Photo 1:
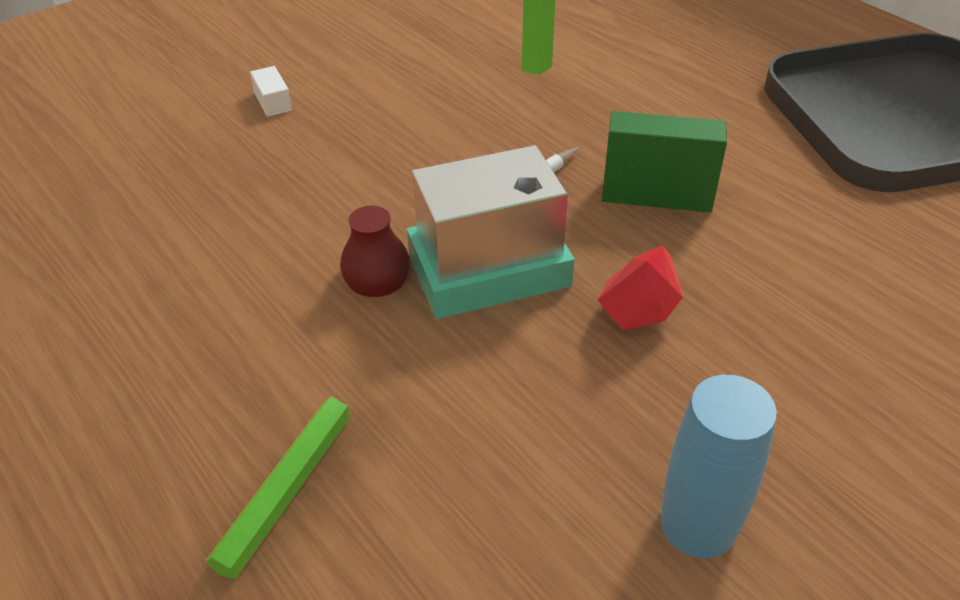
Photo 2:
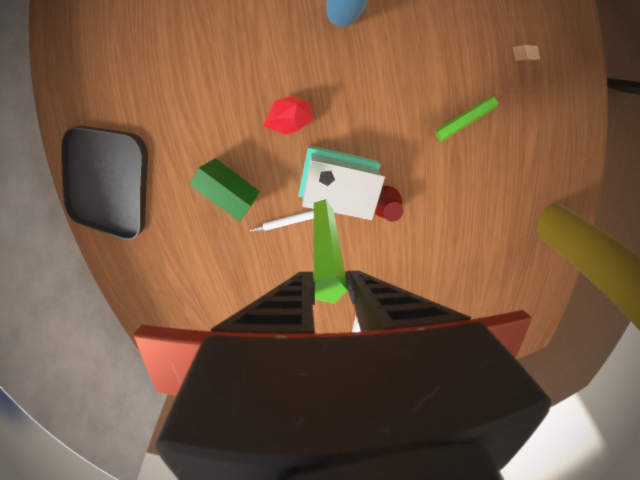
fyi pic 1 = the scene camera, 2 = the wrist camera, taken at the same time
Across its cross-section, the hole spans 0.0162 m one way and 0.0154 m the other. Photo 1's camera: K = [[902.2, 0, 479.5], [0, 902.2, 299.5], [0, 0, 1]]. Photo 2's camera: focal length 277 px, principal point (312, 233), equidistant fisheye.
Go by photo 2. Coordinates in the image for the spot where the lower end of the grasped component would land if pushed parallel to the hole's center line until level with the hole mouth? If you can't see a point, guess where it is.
(320, 184)

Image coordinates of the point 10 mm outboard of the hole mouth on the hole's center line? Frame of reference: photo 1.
(528, 170)

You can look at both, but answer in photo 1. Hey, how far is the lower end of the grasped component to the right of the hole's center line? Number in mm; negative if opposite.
1.9

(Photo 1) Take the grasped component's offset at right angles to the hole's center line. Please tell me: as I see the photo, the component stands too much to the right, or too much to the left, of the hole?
Too much to the right

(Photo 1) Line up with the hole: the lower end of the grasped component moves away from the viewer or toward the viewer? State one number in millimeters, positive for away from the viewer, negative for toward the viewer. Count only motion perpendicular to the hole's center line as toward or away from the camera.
-8.9

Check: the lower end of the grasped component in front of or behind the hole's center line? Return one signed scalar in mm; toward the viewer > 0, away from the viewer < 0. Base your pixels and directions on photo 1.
-8.9

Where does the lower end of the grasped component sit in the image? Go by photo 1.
(535, 67)

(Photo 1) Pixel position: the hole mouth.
(527, 185)

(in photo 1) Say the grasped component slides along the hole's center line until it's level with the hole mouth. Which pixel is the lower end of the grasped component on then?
(531, 175)

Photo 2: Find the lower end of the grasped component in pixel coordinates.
(322, 208)

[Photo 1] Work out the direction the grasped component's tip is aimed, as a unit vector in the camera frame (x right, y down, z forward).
[0.01, 0.71, 0.70]

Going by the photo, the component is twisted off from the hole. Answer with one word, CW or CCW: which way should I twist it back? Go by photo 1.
CW

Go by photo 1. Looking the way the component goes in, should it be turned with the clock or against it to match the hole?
With it

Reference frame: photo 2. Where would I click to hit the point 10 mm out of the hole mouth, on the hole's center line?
(327, 180)

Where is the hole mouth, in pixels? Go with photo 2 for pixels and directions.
(326, 178)

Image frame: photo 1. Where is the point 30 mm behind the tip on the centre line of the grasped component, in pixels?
(537, 10)

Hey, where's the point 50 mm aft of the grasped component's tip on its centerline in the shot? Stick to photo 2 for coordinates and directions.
(325, 239)

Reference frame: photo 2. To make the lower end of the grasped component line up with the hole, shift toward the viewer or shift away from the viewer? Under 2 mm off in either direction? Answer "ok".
Toward
